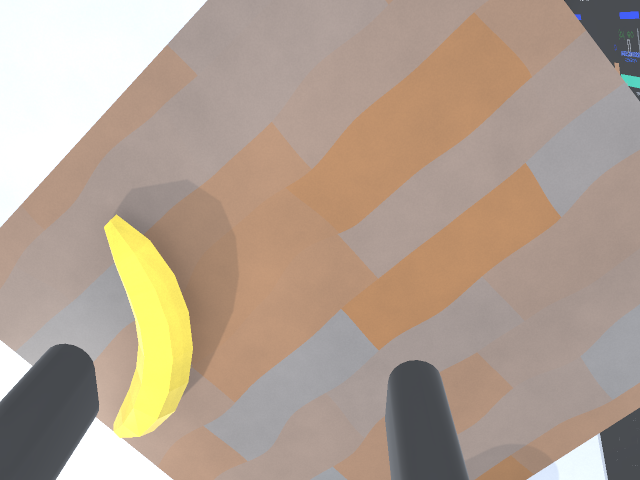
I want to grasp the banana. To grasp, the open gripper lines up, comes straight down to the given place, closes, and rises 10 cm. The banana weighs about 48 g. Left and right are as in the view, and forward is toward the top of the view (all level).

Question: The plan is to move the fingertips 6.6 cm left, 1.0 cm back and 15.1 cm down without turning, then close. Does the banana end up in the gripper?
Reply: No.

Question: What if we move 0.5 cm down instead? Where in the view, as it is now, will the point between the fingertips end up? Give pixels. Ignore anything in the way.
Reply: [244, 380]

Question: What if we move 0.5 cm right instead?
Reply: [265, 393]

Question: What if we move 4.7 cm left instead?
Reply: [23, 388]

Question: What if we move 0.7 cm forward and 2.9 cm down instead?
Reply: [258, 301]
